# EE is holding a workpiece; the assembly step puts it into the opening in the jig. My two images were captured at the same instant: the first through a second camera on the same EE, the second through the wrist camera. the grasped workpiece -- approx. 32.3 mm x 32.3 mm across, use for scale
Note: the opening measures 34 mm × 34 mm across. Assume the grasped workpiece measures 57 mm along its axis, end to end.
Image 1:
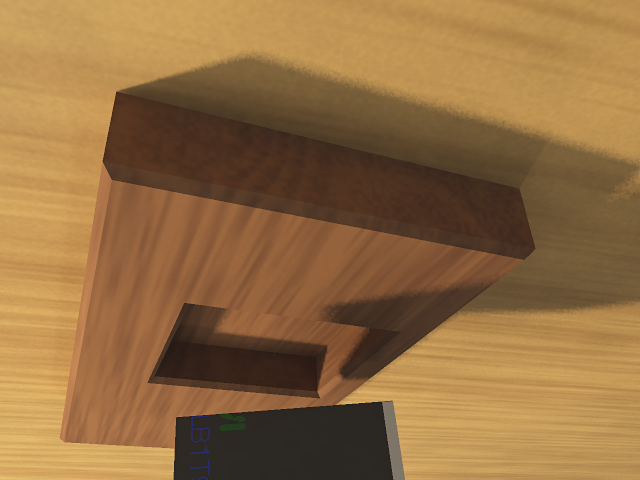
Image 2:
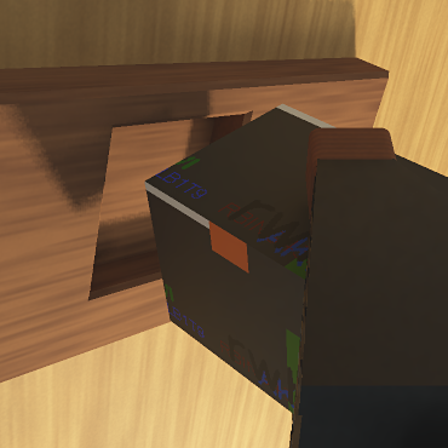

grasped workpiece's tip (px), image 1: [287, 438]
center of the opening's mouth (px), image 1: [264, 359]
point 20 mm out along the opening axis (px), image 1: [263, 475]
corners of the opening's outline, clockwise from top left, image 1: [190, 306], [391, 333], [317, 396], [153, 381]
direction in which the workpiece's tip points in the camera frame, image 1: [-0.09, -0.83, 0.54]
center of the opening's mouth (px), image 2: [172, 203]
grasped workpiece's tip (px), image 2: [224, 214]
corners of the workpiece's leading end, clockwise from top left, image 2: [143, 180], [282, 103], [286, 240], [169, 320]
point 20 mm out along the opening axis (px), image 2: [242, 249]
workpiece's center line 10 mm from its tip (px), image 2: [262, 236]
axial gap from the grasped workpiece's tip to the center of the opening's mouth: 13.8 mm
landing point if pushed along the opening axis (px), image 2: [176, 183]
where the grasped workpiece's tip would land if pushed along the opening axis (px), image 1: [287, 361]

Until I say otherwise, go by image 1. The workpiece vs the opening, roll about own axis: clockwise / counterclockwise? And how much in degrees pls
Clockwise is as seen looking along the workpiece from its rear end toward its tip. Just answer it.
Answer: 20.3° counterclockwise

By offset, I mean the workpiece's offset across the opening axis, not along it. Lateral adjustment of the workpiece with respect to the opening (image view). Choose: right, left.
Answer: Left

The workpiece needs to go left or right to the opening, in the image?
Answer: Left

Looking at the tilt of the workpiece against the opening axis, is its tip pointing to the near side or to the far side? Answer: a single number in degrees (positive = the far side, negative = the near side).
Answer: 0.9

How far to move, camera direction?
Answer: 1.3 mm toward the camera.

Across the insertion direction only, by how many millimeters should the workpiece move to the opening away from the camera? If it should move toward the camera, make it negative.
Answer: -1.3 mm

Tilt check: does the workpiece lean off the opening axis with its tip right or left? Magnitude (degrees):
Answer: 2.7° left

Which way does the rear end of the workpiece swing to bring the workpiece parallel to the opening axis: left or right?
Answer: left
